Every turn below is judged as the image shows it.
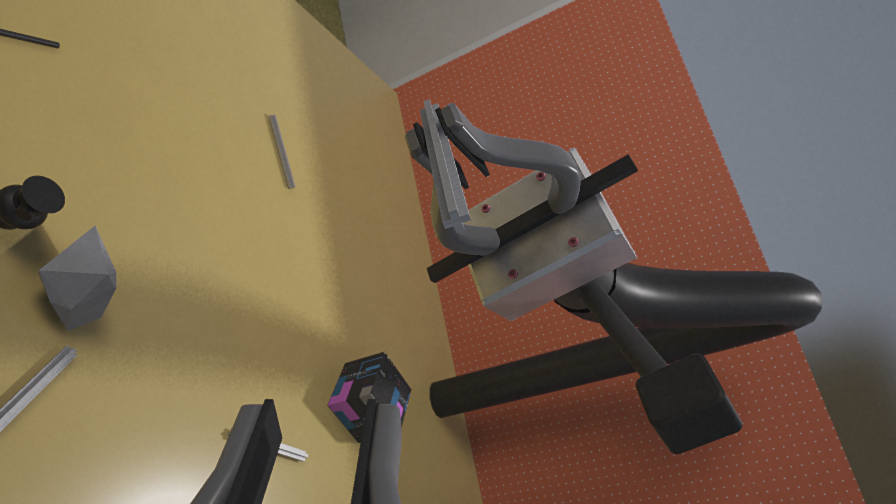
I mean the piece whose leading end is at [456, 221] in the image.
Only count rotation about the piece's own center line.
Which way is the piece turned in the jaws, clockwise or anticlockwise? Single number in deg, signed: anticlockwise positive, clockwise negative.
-16

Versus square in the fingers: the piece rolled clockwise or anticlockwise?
clockwise

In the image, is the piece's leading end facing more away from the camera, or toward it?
toward
